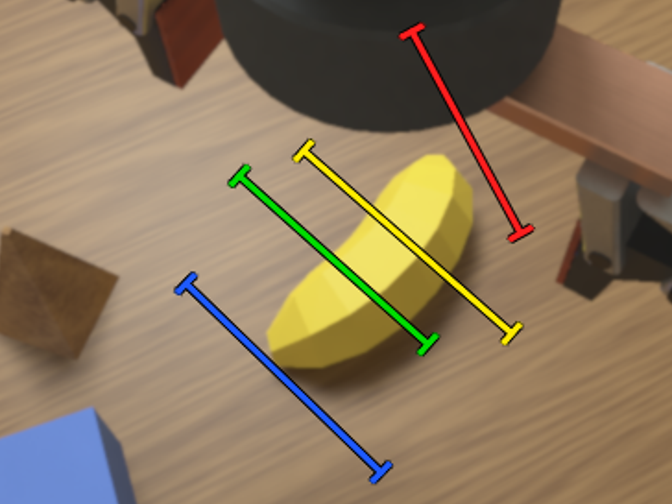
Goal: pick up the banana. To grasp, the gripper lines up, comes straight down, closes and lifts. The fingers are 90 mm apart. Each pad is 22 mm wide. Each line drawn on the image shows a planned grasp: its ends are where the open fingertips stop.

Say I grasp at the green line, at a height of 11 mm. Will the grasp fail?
No.
